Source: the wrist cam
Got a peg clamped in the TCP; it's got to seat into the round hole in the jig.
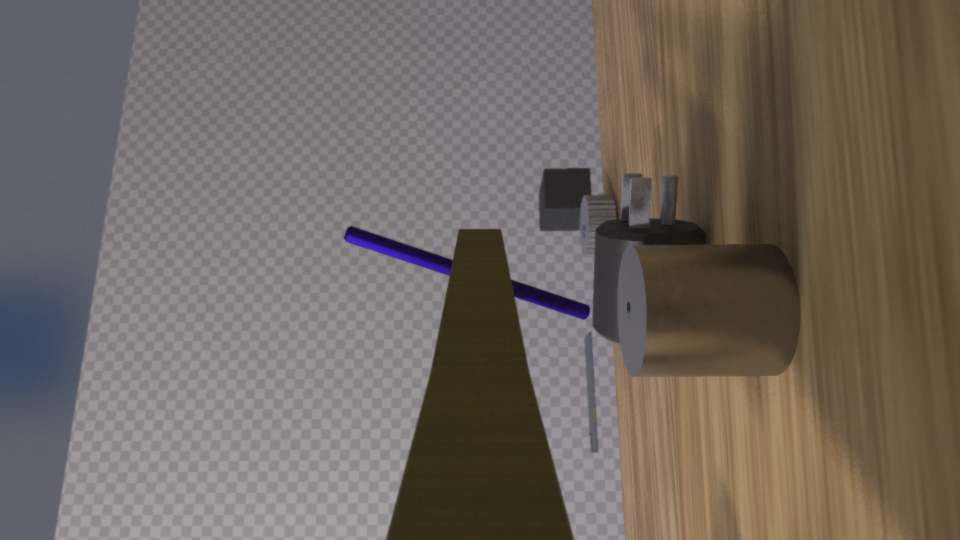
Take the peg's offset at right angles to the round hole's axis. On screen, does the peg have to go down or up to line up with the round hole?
Up

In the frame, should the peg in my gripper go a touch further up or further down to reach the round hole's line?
up

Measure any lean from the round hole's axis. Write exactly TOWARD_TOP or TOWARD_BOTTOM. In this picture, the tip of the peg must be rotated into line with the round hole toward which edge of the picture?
TOWARD_TOP

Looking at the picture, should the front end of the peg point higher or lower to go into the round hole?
higher

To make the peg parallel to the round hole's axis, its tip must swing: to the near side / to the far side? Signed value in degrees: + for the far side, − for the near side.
-12

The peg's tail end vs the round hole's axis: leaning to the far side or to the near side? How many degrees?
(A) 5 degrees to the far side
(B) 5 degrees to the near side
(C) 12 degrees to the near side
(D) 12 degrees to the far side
C

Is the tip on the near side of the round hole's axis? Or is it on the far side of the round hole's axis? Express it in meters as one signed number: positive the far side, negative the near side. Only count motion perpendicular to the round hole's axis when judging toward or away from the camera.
-0.0014
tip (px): (587, 313)
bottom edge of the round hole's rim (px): (628, 318)
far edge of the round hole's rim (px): (626, 309)
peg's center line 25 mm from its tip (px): (497, 283)
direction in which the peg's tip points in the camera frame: [0.94, 0.31, 0.15]
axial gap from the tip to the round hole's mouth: 0.0108 m
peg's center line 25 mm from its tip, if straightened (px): (490, 314)
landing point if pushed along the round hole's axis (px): (630, 312)
